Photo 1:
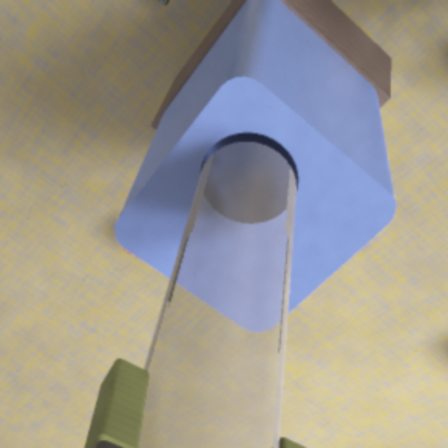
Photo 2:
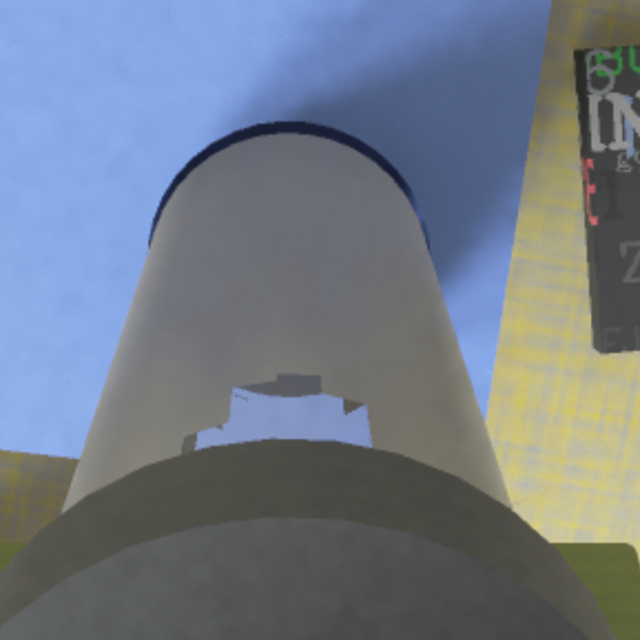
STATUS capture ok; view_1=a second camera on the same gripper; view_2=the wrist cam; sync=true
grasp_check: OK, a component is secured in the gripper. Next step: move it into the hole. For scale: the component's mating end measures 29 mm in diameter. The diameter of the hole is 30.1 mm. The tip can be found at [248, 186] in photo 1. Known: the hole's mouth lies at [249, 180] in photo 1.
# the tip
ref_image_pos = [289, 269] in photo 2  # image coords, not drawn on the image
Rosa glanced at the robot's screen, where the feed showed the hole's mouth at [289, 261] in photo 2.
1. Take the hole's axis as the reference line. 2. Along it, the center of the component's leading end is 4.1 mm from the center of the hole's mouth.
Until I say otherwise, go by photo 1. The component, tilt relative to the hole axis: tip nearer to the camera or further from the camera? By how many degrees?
nearer, 1 degree
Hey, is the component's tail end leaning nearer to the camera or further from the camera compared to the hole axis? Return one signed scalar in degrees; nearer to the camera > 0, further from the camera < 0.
-1
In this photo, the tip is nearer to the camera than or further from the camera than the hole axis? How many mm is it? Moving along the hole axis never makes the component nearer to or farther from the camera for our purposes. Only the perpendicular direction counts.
0.0 mm
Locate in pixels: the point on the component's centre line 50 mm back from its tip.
[230, 285]
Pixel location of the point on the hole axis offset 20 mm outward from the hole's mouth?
[243, 213]
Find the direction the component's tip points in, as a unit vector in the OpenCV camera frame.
[0.09, -0.67, 0.74]
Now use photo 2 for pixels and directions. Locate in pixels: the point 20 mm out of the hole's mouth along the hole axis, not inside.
[289, 304]
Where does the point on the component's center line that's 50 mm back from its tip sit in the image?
[289, 392]
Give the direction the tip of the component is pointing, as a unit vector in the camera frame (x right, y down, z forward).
[-0.05, -0.26, 0.96]
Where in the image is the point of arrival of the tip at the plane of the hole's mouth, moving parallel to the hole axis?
[289, 261]
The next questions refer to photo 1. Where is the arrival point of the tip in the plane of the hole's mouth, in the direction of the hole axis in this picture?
[249, 180]
